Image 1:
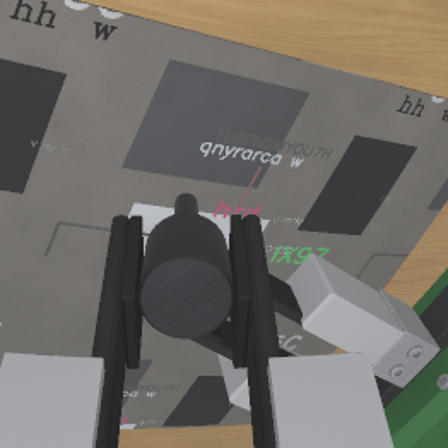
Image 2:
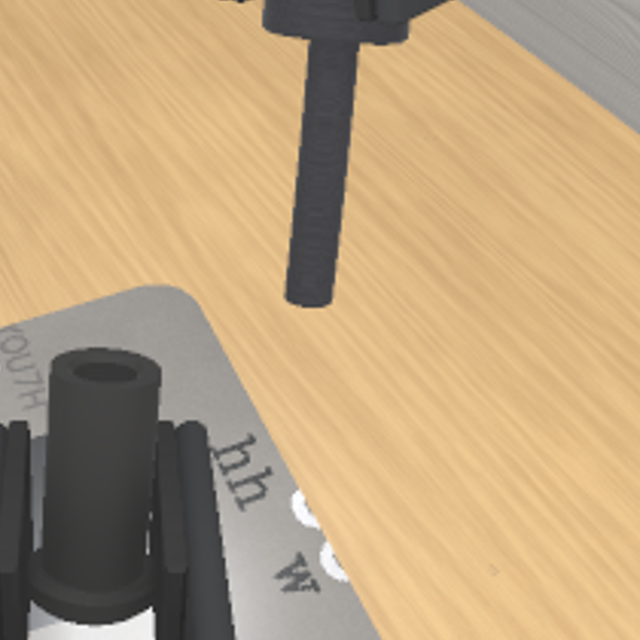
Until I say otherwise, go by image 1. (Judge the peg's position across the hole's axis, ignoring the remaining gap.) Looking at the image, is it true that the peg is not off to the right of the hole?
Yes
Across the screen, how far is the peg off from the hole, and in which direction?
2.2 mm to the left
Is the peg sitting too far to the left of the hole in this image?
Yes
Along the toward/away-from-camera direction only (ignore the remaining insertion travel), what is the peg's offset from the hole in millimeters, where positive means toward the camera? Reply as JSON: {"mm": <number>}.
{"mm": 29.8}
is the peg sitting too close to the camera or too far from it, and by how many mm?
too close to the camera, 29.8 mm
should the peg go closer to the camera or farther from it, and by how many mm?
farther from the camera, 29.8 mm
